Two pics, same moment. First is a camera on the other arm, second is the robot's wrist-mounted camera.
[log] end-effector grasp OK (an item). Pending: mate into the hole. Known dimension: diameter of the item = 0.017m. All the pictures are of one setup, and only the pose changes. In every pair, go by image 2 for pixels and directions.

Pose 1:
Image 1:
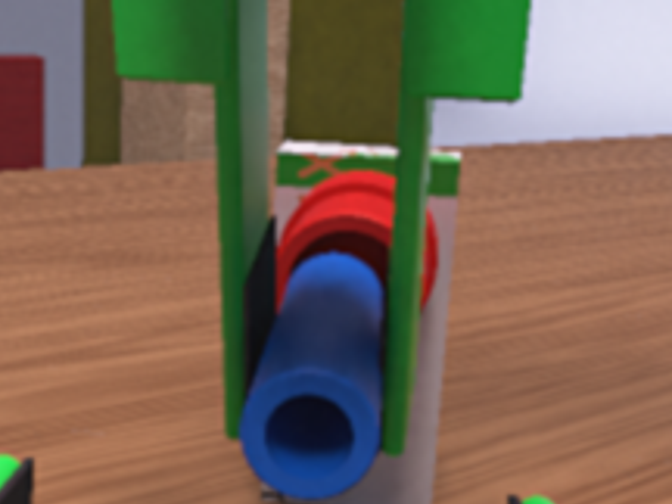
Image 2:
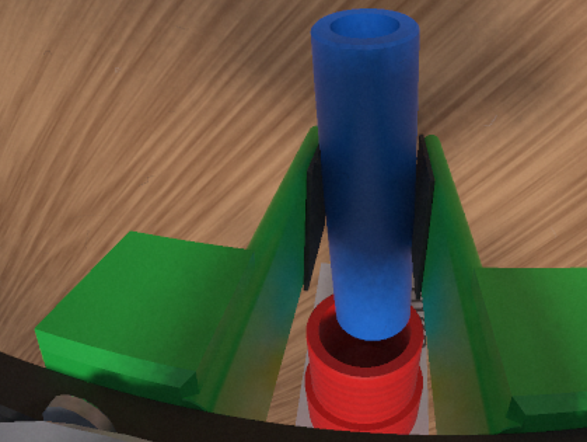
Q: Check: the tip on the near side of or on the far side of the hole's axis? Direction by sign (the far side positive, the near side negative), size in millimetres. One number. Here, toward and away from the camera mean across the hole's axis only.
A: 0.7

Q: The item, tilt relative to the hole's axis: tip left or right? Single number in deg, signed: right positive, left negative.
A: 2

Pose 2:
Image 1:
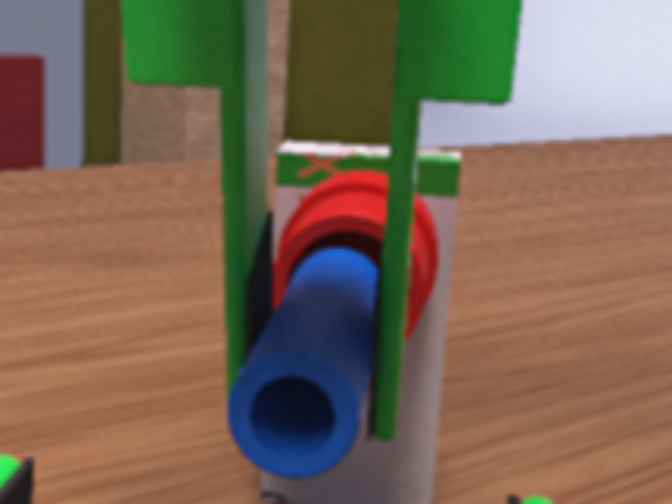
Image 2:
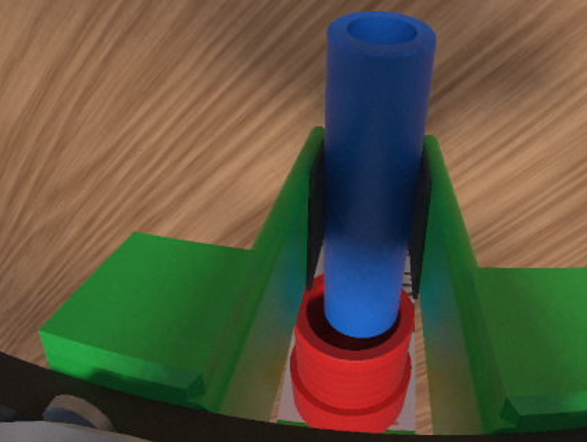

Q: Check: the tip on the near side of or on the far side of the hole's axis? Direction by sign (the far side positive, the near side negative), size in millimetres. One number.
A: 1.0

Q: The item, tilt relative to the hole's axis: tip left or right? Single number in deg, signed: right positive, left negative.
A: 0
